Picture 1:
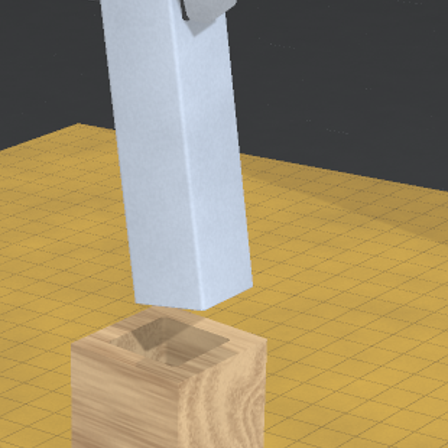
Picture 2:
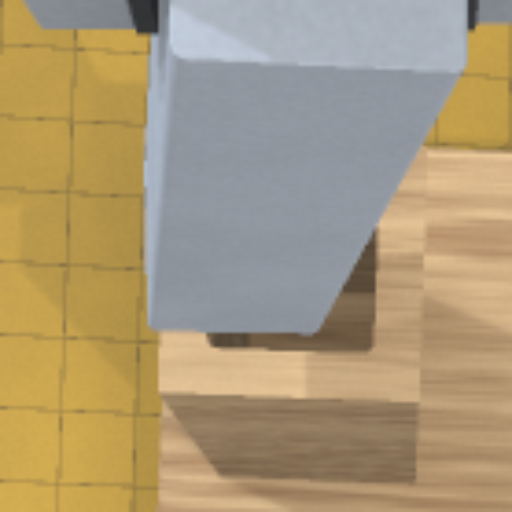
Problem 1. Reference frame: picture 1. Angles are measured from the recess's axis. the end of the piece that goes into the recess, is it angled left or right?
right
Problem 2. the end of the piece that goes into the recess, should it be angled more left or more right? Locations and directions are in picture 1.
left
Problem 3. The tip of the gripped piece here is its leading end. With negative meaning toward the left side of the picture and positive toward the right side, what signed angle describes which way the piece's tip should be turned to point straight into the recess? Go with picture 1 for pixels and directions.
-7°
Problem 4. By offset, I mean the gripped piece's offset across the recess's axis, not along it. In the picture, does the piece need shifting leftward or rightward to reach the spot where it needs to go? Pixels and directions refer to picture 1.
It needs shifting leftward.
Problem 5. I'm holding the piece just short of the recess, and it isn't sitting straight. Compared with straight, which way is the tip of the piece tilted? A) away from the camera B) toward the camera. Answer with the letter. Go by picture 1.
B
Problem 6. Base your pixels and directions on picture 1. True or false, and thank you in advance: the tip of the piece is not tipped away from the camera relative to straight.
True
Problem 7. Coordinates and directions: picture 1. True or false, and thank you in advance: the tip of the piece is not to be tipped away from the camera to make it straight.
False
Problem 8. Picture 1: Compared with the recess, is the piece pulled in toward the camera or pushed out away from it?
Pulled in
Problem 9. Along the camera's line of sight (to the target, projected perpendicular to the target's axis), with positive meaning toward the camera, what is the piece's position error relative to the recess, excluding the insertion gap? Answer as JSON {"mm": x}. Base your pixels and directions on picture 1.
{"mm": 3}
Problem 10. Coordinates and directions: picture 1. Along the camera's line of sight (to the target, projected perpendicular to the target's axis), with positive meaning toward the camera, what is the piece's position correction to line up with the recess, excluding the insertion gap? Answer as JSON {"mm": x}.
{"mm": -3}
